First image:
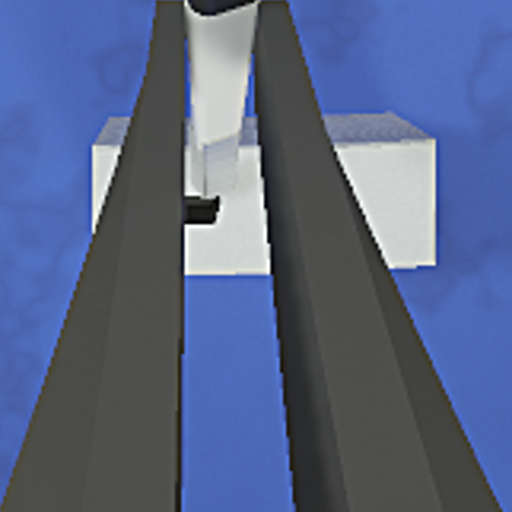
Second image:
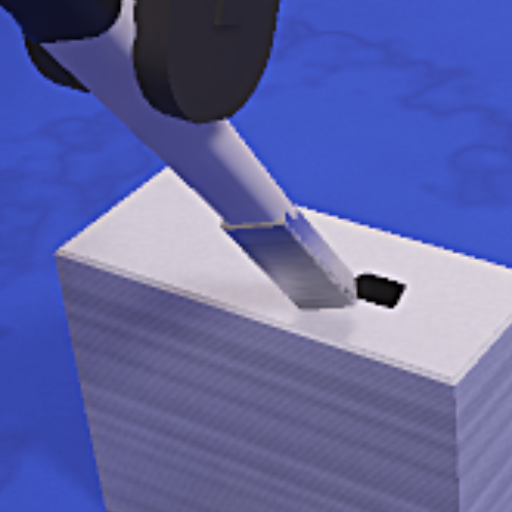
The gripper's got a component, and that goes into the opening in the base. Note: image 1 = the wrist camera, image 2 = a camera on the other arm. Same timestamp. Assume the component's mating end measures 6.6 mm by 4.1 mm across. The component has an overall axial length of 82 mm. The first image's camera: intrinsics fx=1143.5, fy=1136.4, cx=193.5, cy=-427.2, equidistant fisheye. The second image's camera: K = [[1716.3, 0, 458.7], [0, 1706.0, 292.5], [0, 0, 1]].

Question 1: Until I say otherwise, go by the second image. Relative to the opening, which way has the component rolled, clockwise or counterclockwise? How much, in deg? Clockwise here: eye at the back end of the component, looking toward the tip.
Counterclockwise, 21 degrees
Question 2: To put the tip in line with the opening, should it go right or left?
Right
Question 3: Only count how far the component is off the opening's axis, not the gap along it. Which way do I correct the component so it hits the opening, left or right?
right
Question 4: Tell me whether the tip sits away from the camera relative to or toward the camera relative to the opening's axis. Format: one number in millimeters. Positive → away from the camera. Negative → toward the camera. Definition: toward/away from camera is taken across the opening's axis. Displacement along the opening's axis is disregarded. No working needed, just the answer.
-2
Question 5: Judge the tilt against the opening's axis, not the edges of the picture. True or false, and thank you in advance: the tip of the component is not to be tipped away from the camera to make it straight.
True
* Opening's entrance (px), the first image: (196, 210)
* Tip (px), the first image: (215, 184)
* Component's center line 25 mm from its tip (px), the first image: (218, 110)
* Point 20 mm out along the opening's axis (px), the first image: (198, 239)
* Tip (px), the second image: (330, 291)
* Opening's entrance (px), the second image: (375, 289)
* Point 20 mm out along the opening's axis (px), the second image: (363, 124)
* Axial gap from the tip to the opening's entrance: 2 mm
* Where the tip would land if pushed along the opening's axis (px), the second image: (331, 304)
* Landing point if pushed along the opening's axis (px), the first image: (214, 182)
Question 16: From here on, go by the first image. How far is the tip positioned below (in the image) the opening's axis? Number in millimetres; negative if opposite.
-4
